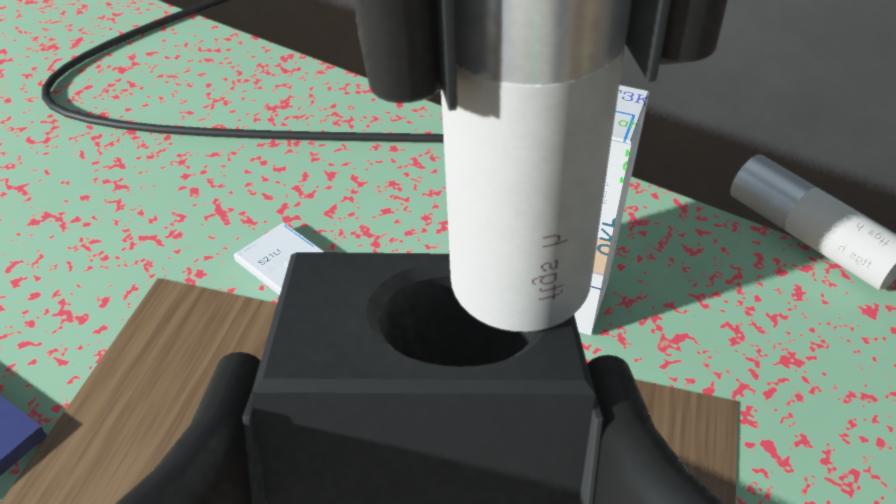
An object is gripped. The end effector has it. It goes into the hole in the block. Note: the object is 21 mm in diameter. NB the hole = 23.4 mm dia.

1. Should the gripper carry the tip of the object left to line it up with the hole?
Yes
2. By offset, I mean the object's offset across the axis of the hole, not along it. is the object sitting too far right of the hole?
yes
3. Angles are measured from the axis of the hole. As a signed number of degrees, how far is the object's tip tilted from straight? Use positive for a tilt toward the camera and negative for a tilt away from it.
-17°
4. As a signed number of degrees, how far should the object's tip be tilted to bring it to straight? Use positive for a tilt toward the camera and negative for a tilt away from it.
+17°
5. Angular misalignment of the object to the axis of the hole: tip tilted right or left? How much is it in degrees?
Right, 2°
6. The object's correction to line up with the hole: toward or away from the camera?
Toward
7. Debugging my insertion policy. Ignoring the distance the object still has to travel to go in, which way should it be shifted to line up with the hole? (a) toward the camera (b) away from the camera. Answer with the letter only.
a
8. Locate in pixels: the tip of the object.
(520, 277)
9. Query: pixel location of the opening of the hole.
(457, 309)
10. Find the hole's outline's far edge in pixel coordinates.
(462, 267)
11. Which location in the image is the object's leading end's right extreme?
(591, 279)
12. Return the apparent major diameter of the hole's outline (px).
158 px
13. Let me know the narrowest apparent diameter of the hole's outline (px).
91 px
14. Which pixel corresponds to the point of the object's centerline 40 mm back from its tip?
(531, 49)
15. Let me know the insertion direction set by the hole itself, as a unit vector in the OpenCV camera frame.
[-0.02, 0.86, 0.51]
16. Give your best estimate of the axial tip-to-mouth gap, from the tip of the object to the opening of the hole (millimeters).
3.0 mm
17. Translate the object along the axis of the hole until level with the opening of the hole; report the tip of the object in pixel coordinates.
(519, 293)
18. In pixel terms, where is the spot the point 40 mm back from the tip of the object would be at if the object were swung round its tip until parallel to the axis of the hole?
(542, 8)
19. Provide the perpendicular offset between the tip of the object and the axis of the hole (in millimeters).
10.5 mm
